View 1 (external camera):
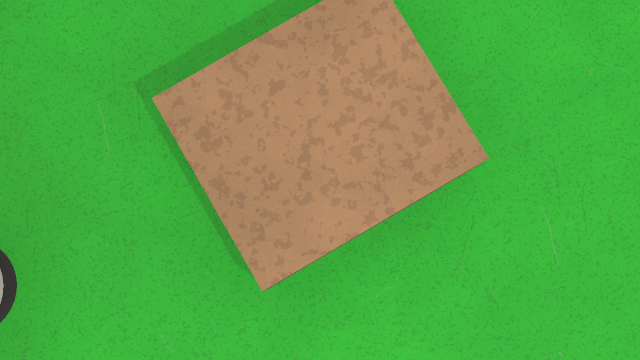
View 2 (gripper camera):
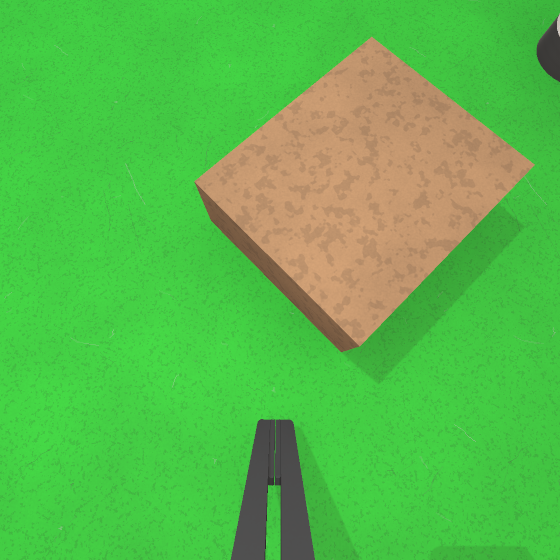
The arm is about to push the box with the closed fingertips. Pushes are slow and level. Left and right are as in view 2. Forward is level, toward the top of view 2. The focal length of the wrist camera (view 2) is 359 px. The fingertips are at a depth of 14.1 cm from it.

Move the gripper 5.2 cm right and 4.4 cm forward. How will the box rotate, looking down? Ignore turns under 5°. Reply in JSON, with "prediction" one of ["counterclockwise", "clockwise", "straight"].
{"prediction": "counterclockwise"}
